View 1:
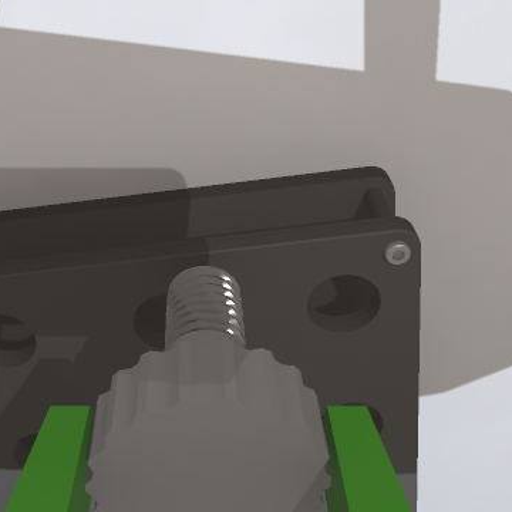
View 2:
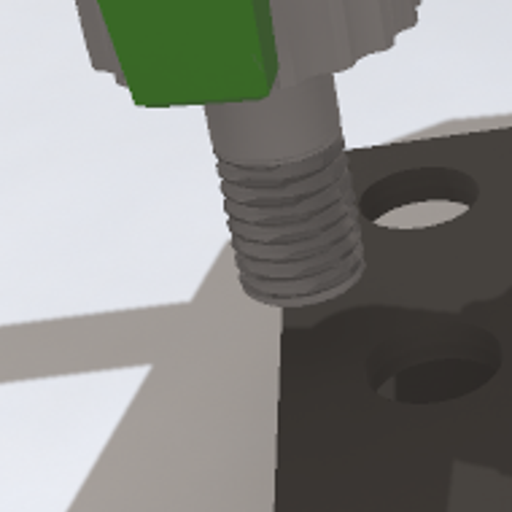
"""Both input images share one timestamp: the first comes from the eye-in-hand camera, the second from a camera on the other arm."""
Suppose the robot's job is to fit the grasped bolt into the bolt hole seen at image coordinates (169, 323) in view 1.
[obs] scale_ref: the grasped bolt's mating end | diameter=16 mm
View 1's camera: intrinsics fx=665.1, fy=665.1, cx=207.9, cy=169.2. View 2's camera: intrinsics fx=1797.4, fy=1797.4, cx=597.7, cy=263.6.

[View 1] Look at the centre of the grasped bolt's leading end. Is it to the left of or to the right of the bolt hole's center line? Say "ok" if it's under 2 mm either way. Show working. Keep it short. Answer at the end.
Tip at [203, 293], bolt hole at [169, 323]
Gap along the axis ≈ 8.4 mm
Pushed straight in, it lands at [203, 269]
Its miss has a component of 32.2 px to the right
Scale that way ≈ 4.31 px/mm
Offset = 32.2 / 4.31 = 7.5 mm
Answer: right
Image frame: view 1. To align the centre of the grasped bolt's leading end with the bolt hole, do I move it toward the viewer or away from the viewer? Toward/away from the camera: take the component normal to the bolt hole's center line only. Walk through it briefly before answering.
View 1: tip at [203, 293], bolt hole at [169, 323]
View 2: tip at [303, 276], bolt hole at [433, 361]
Let g be the gap along the axis, d the offset away from view 1's camera, and s the offset to the right in view 1
s ≈ 7.5 mm
In view 1 it looks -6.7 mm out along the axis: 0.67 g + 0.74 d - 0.03 s = -6.7
In view 2 it looks 13.2 mm out along the axis: 0.82 g - 0.13 d + 0.55 s = 13.2
Solving: g = 8.5 mm, d = -16.4 mm
Answer: away
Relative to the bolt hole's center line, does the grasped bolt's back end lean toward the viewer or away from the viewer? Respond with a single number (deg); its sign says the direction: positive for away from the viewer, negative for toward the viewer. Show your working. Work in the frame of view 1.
If it were straight, the grasped bolt would be seen about 39° from end-on
It's seen about 40° from end-on
Its back end leans 40 - 39 = 1° away from the viewer, so its tip points toward the viewer
Answer: 1
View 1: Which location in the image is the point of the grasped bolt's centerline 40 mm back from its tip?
[208, 453]
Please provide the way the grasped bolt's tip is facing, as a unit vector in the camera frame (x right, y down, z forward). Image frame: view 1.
[-0.03, -0.49, 0.87]
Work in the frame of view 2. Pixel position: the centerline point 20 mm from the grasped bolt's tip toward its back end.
[276, 132]
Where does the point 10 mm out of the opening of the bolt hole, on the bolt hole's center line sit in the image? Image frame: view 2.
[422, 293]
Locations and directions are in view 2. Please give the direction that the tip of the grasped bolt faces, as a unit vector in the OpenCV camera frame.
[0.08, 0.86, 0.51]
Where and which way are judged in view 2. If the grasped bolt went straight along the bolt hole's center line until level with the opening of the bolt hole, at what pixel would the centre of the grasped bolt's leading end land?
[315, 331]
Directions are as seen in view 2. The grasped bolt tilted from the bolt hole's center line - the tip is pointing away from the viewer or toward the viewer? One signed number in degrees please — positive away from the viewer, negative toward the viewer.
-1
